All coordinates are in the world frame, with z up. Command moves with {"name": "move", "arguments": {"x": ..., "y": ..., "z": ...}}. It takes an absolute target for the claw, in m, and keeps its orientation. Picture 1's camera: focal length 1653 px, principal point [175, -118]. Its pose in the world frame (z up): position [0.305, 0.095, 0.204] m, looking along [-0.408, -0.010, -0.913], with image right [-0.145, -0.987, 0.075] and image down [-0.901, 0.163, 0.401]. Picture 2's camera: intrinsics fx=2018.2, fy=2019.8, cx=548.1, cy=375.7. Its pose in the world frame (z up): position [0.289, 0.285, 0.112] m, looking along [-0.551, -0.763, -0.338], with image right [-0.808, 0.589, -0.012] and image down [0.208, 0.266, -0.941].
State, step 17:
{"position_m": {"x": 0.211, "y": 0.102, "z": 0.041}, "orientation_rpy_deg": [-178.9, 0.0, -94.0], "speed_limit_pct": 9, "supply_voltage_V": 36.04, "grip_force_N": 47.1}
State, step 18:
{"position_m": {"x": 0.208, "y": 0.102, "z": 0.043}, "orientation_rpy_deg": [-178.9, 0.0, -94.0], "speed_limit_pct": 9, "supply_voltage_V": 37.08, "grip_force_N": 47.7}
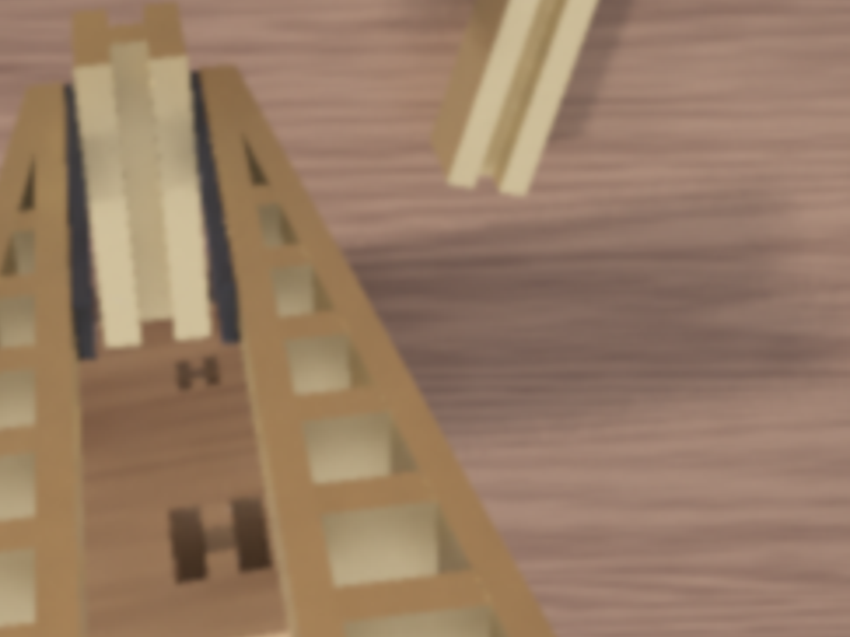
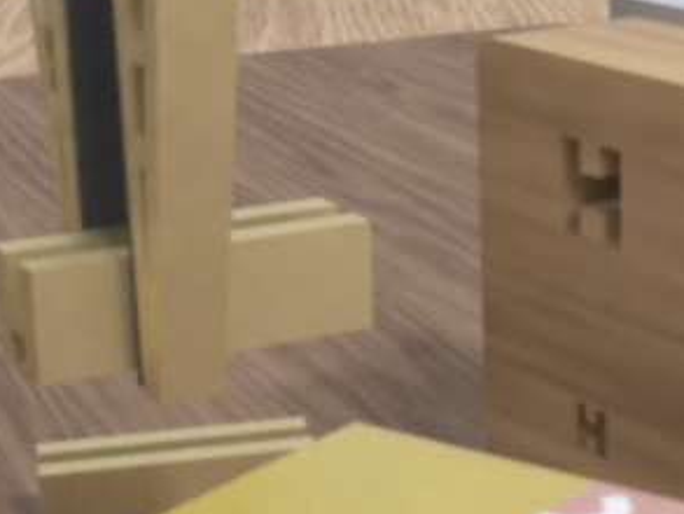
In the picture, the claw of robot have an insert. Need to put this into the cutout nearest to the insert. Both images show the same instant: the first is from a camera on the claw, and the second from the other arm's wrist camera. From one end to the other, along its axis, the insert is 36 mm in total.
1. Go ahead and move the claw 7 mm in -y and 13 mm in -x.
{"name": "move", "arguments": {"x": 0.195, "y": 0.095, "z": 0.043}}
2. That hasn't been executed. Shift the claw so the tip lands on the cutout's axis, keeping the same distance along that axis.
{"name": "move", "arguments": {"x": 0.208, "y": 0.099, "z": 0.045}}
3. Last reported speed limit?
9%
